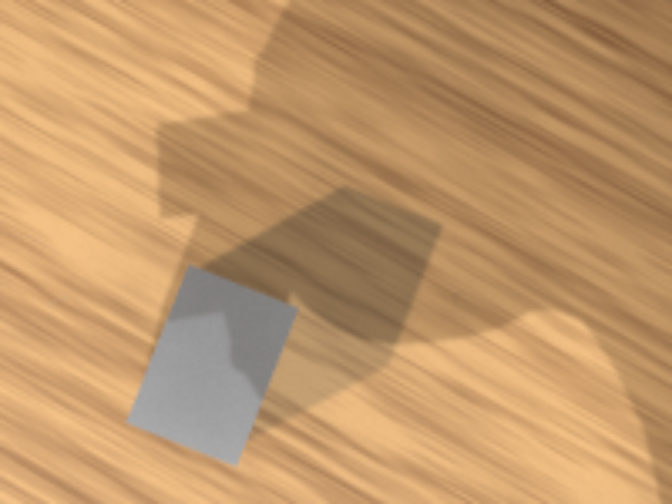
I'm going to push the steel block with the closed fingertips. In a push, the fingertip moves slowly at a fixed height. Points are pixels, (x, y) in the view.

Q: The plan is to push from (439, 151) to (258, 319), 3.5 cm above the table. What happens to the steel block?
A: It slides along with almost no turn.
